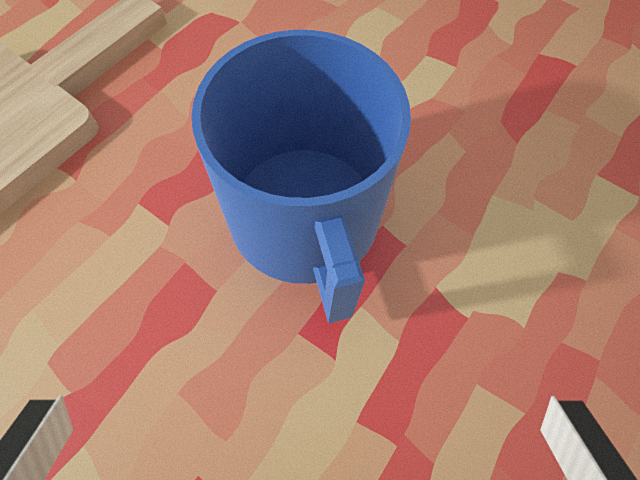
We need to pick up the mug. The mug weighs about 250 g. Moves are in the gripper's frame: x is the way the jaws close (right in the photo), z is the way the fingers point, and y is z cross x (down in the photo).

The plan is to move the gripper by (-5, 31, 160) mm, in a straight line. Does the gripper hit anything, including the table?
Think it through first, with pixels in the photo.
Path of the gripper's tip: (309, 412) to (301, 225)
Height above the table: 137 mm to 10 mm
After 124 mm, the body of the gripper hits the mug at (334, 288).
Answer: Yes

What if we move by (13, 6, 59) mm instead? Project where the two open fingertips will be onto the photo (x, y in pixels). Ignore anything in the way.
(199, 285) and (498, 287)

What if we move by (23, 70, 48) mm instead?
(237, 448) and (503, 448)

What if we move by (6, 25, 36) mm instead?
(164, 379) and (490, 380)

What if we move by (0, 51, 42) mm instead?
(163, 423) and (453, 423)
